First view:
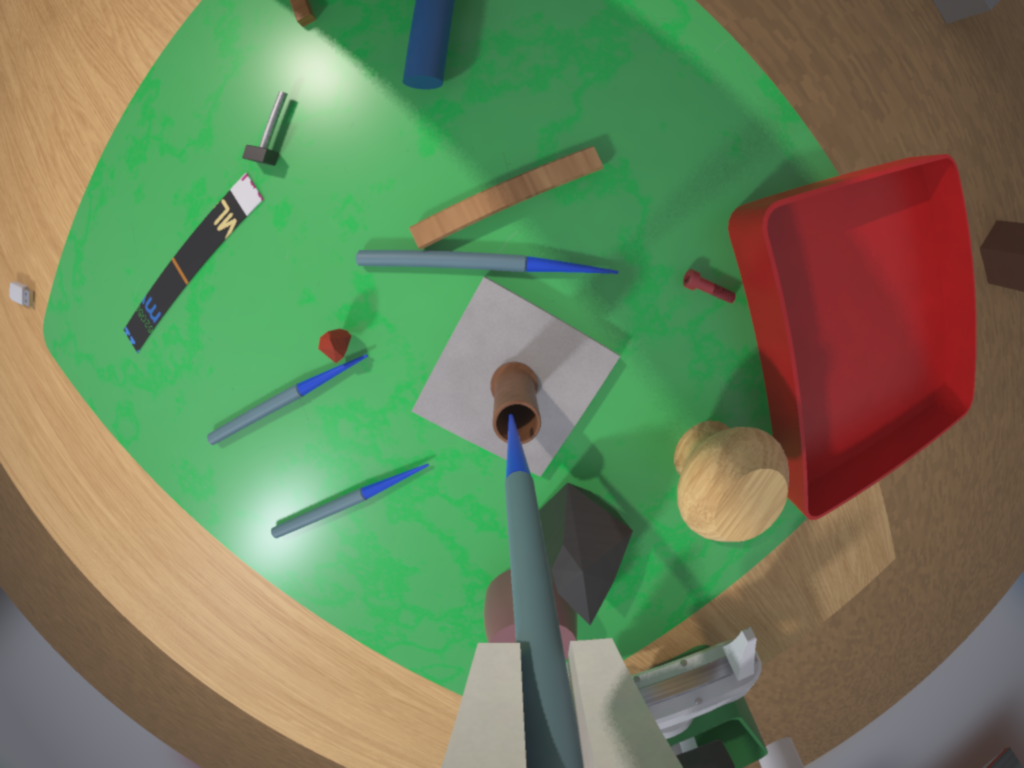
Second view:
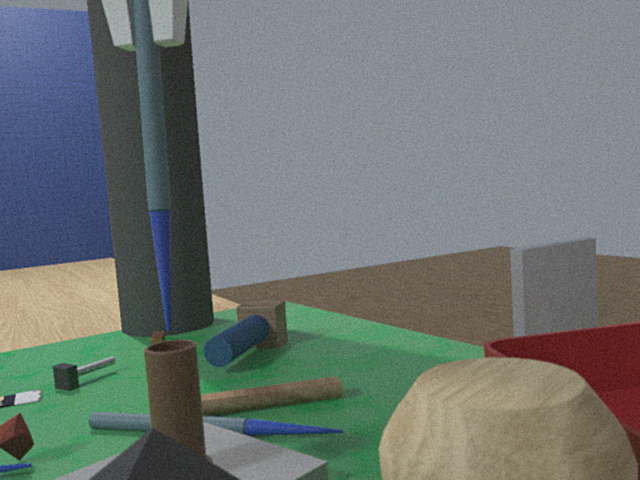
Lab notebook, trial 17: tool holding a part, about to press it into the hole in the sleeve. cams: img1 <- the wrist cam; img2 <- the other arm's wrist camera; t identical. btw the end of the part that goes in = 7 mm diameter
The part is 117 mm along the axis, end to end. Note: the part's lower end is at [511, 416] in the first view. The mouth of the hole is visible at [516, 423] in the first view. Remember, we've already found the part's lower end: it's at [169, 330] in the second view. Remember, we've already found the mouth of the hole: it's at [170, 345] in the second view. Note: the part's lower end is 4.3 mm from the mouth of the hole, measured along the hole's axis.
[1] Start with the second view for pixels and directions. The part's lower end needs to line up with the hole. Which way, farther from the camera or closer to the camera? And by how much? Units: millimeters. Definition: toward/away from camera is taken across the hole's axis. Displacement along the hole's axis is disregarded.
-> 5.0 mm closer
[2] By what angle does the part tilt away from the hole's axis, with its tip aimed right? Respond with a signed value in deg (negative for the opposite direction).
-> -1.0
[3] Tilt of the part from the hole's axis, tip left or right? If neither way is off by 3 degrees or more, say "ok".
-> ok
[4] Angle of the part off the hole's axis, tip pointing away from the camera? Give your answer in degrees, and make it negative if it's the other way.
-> +2.6
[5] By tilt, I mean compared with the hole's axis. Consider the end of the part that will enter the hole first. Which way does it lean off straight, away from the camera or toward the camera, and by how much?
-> Away from the camera, 2.6°
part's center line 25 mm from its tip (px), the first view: [515, 451]
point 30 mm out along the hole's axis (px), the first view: [519, 464]
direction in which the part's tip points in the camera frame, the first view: [-0.05, -0.35, 0.94]
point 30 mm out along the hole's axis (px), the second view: [161, 257]
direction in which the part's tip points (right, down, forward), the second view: [0.04, 0.99, 0.14]
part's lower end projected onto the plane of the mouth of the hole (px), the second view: [170, 342]
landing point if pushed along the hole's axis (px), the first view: [510, 411]
